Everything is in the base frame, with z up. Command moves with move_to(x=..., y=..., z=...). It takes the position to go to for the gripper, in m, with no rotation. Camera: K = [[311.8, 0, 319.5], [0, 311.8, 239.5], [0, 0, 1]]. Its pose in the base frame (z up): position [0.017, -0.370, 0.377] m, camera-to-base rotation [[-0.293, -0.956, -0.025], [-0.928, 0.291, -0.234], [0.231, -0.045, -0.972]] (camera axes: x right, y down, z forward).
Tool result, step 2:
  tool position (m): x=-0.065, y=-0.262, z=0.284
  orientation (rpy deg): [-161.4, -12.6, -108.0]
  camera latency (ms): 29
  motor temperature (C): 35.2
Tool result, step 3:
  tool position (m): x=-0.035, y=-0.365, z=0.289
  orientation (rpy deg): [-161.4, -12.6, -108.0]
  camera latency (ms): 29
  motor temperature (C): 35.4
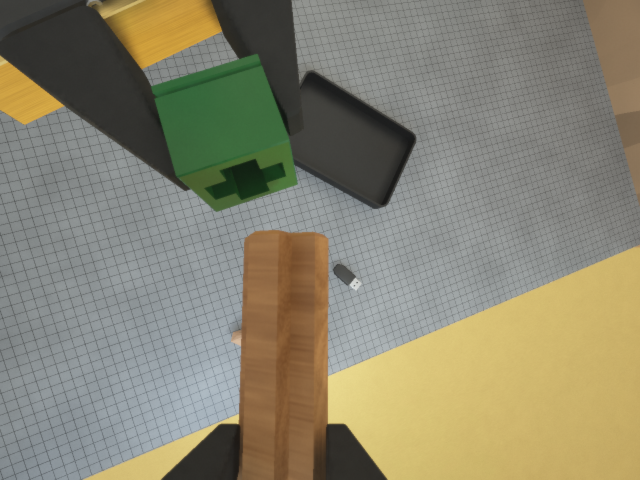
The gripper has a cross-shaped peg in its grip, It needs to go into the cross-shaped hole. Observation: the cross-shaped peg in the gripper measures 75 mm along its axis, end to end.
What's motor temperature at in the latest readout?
35.4 C
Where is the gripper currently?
x=-0.035, y=-0.365, z=0.289
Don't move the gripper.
move_to(x=-0.035, y=-0.365, z=0.289)
